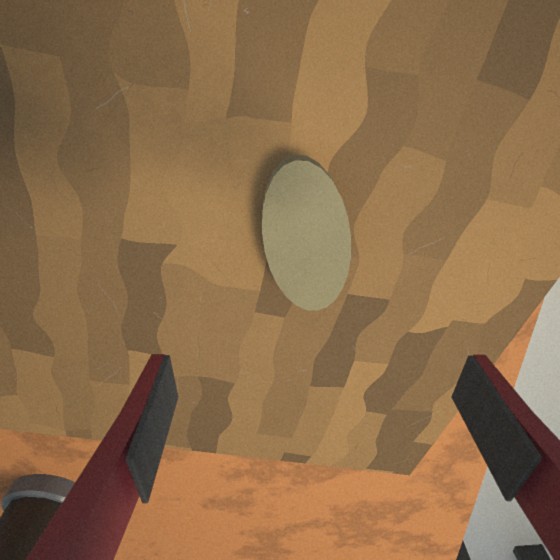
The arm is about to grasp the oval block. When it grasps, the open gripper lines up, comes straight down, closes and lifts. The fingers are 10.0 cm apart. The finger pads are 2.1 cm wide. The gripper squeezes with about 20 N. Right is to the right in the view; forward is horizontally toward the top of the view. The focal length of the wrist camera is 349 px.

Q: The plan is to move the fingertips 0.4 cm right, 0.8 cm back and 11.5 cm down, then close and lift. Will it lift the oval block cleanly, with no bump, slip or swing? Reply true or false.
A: false
